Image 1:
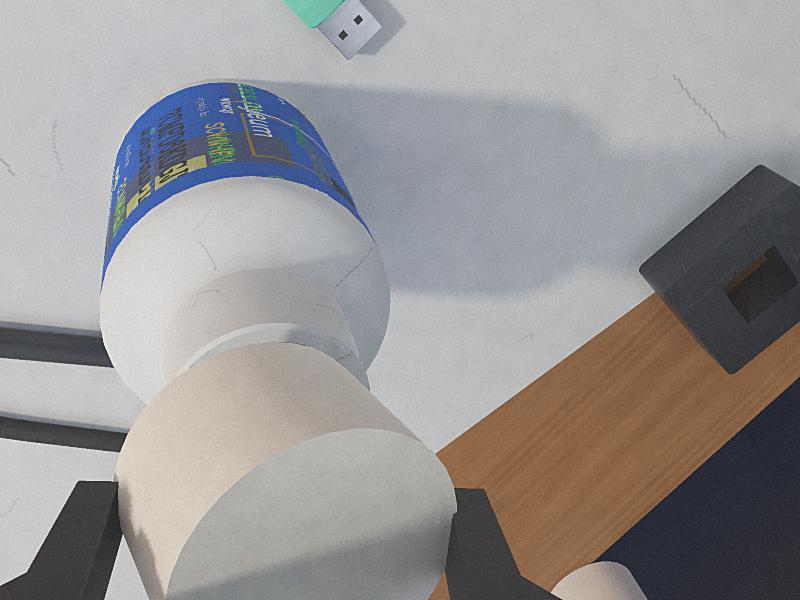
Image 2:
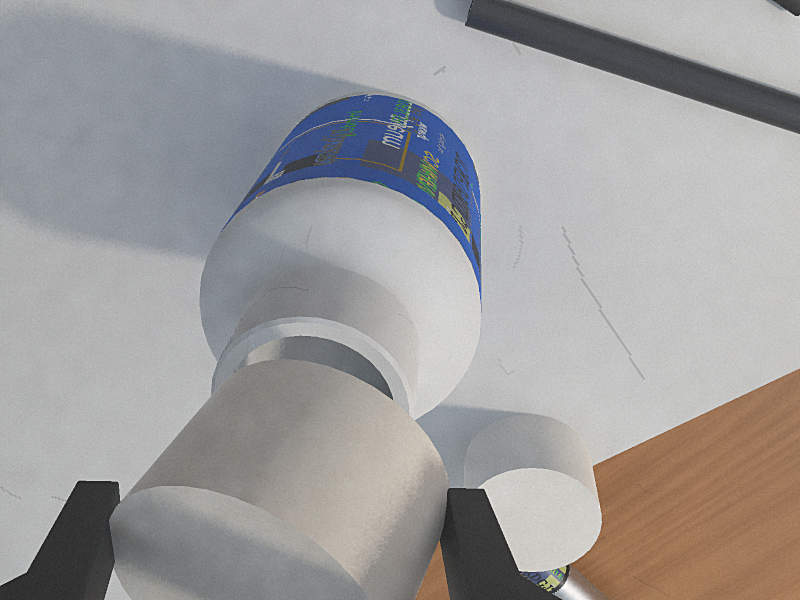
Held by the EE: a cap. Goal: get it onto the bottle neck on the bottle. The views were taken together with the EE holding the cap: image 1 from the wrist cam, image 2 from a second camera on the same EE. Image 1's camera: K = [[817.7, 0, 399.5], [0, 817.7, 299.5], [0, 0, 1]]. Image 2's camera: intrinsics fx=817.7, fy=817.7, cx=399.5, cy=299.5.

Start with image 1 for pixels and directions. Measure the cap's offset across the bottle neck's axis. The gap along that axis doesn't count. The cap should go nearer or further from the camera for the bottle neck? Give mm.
Further, 1.5 mm.

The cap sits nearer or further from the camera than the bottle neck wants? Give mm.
Nearer, 1.5 mm.

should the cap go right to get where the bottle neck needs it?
yes

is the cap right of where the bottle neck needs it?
no

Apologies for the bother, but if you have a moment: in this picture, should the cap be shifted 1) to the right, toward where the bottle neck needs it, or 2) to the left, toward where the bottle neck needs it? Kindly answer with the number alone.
1

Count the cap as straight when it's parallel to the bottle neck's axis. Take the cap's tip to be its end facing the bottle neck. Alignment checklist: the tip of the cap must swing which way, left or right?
right

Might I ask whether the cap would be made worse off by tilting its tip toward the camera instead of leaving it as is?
No

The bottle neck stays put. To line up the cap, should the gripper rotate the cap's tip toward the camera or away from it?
Rotate the tip 5° toward the camera.

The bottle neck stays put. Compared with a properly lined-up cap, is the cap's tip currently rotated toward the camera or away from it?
The tip is rotated 5° away from the camera.
